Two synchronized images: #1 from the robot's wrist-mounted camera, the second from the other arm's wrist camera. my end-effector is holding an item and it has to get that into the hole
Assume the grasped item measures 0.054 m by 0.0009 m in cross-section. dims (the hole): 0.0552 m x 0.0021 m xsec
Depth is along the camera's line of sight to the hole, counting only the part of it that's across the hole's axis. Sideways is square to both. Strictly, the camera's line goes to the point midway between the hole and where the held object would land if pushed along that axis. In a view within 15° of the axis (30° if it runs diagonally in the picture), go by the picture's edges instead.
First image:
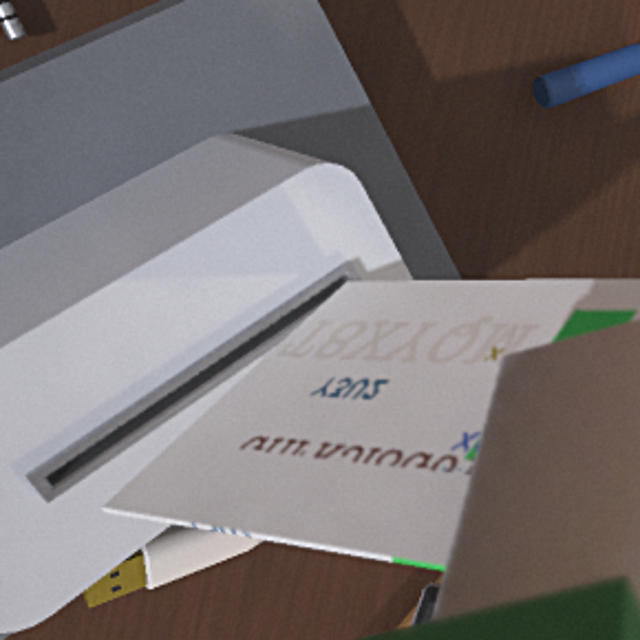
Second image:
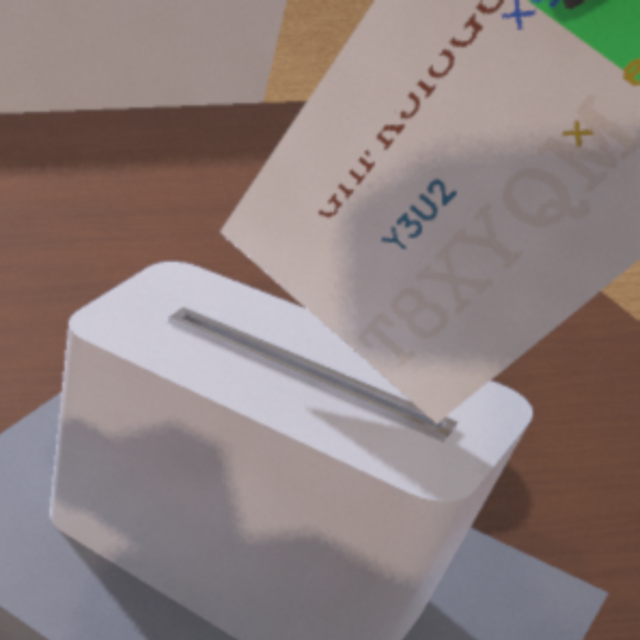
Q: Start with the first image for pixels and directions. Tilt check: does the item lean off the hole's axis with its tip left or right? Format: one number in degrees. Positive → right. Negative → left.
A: -20

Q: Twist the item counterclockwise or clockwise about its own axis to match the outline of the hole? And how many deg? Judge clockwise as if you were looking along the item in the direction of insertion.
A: Counterclockwise, 1°

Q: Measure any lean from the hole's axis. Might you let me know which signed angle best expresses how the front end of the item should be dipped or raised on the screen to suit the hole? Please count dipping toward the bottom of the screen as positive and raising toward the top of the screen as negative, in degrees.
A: -8°

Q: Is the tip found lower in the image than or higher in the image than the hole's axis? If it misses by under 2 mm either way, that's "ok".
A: ok

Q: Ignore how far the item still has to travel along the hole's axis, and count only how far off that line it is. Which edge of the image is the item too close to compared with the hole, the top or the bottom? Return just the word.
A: top
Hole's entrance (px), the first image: (213, 371)
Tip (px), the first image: (241, 381)
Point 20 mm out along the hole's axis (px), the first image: (253, 406)
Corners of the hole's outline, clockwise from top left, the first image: (47, 477), (345, 275), (350, 284), (54, 486)
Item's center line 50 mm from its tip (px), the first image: (470, 395)
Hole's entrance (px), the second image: (302, 365)
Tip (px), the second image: (325, 324)
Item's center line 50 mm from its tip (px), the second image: (537, 88)
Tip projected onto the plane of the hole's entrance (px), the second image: (310, 368)
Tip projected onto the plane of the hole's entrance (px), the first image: (221, 365)

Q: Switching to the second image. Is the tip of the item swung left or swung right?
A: It's swung left.

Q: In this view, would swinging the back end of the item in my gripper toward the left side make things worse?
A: No
